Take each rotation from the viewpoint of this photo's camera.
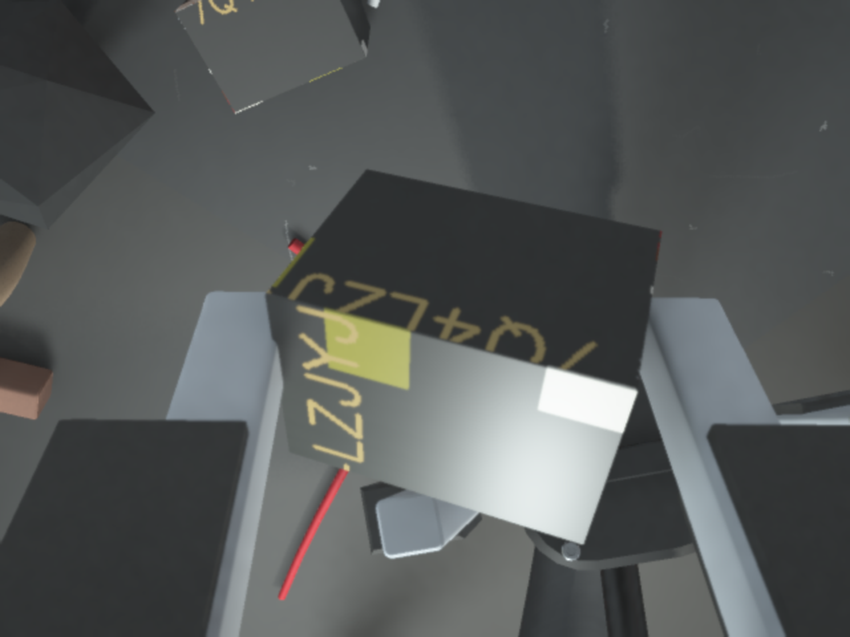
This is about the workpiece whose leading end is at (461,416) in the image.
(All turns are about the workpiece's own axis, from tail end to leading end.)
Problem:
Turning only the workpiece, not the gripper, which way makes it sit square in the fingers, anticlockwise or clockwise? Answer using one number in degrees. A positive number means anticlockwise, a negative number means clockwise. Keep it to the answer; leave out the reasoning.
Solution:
+20
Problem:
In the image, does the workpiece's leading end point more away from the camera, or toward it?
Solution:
Away
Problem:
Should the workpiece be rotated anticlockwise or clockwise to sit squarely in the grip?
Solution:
Anticlockwise
